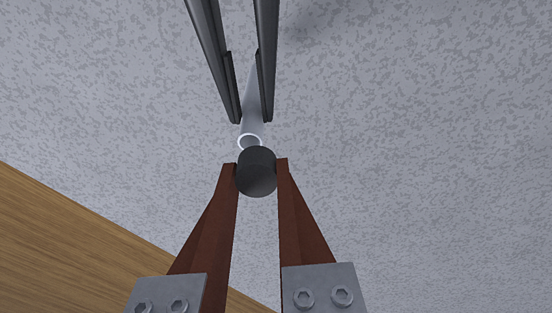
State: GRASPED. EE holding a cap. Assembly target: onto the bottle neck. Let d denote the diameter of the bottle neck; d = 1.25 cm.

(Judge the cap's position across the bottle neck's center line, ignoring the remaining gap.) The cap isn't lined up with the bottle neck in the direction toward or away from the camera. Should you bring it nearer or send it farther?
Farther
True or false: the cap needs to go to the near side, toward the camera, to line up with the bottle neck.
False
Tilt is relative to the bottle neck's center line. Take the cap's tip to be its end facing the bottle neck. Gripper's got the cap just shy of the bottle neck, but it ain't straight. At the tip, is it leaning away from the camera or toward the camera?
Away
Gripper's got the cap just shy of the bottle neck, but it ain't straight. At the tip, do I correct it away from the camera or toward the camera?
Toward
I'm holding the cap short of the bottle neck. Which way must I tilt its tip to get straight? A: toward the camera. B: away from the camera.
A
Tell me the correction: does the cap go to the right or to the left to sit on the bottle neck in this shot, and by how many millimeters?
To the left, 4.7 millimeters
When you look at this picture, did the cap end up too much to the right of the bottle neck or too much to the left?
right
